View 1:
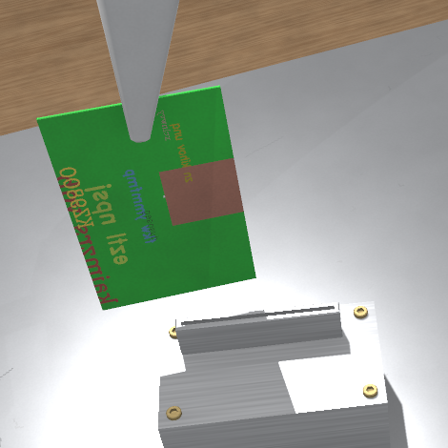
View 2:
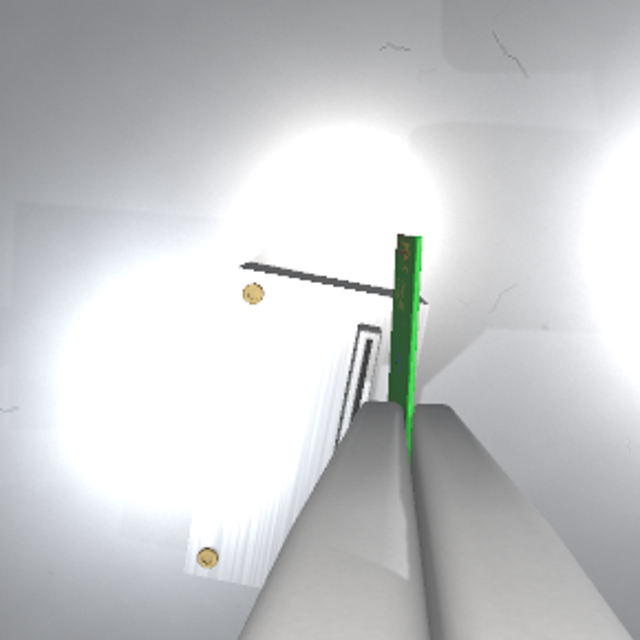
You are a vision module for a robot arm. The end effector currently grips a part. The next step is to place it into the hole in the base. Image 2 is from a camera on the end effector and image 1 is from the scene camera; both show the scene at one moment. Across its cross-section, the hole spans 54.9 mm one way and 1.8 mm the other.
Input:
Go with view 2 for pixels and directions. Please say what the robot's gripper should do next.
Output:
Roll the part 8.1° clockwise, as seen from its rear end. Move the part 10.2 mm left and 24.3 mm down in the image. Then push it straight in.
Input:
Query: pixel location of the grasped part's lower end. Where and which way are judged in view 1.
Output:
(180,293)
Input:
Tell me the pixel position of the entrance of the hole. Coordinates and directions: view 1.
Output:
(257,315)
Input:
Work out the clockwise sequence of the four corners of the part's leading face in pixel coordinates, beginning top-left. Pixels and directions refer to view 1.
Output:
(106,308), (252,277), (252,279), (106,310)
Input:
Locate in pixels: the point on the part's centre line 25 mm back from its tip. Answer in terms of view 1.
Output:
(167,244)
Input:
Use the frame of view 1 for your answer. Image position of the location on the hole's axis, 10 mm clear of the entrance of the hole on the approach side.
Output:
(254,296)
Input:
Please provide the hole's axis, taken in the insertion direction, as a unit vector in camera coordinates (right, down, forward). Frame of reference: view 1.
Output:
[0.00, 0.69, 0.73]
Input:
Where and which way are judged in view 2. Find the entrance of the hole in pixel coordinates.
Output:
(347,452)
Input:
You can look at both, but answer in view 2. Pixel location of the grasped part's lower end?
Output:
(391,355)
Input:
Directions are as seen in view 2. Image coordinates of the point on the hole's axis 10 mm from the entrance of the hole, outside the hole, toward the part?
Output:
(347,462)
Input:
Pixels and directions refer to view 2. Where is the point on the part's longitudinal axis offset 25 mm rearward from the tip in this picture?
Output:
(395,370)
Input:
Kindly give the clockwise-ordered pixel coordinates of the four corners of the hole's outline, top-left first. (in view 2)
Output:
(365,340), (372,342), (330,559), (323,558)
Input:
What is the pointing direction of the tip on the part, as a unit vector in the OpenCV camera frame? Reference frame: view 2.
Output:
[-0.08, -0.06, 1.00]
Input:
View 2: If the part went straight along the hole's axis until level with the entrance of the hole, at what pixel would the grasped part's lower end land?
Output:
(389,349)
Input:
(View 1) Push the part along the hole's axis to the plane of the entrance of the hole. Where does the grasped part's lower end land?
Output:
(185,312)
